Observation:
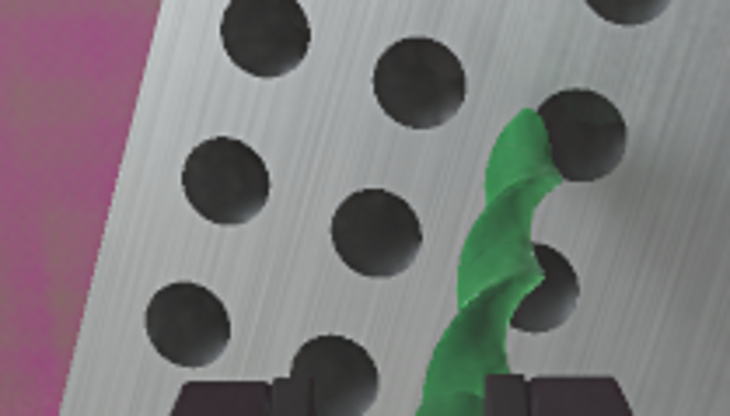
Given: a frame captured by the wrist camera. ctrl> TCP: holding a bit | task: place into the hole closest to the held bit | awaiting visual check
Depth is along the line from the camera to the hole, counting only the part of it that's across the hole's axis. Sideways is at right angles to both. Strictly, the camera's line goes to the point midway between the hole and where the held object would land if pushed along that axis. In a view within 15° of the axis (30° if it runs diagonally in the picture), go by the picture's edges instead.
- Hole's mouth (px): [578, 135]
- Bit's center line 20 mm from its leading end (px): [500, 271]
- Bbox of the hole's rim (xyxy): [530, 88, 627, 182]
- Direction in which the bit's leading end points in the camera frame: [0.20, -0.30, 0.93]
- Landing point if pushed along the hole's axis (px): [537, 130]

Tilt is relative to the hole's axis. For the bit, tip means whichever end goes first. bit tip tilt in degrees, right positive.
-5

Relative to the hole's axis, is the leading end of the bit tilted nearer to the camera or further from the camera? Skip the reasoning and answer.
Nearer

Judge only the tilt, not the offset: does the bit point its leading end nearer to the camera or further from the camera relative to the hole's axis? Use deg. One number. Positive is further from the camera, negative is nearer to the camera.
-8
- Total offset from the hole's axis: 3.2 mm
